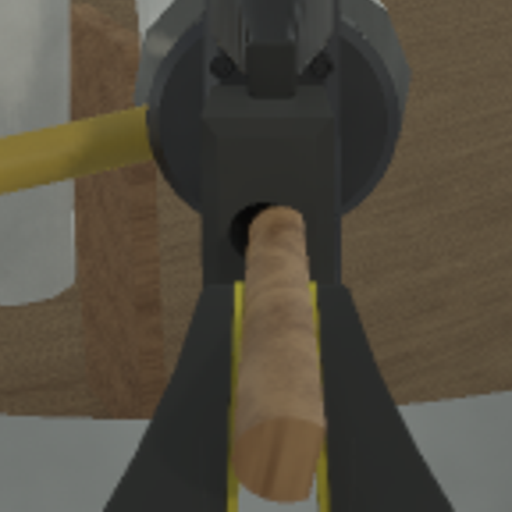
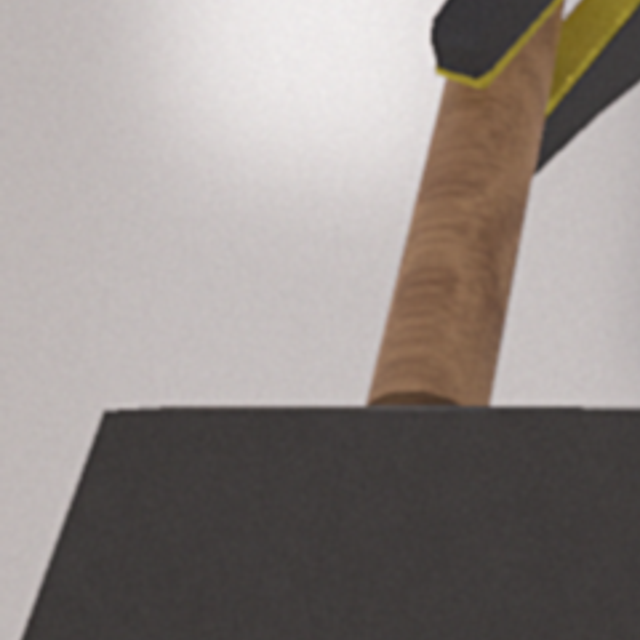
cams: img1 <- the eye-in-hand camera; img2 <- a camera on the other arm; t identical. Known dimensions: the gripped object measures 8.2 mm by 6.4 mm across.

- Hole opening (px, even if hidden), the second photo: (421, 467)
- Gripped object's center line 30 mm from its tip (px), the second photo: (486, 136)

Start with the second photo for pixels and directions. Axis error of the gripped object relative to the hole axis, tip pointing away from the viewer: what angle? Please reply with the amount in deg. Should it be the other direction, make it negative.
0.0

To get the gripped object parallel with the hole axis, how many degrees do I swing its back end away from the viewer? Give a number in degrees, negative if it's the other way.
0.0
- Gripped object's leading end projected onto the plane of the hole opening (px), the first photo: (279, 225)
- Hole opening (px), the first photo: (263, 233)
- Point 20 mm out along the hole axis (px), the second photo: (467, 250)
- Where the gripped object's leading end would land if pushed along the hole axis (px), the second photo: (410, 488)
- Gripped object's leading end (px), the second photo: (423, 430)

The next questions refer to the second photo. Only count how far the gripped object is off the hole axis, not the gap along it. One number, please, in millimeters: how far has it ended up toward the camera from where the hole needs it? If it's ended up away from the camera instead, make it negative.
-2.5 mm

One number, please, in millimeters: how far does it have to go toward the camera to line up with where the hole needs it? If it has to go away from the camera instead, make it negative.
+2.5 mm
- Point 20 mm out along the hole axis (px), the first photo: (262, 275)

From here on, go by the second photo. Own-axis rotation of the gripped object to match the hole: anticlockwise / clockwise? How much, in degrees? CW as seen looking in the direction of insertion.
Anticlockwise, 10.8°
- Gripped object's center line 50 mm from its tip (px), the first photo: (283, 370)
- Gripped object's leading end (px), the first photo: (280, 234)
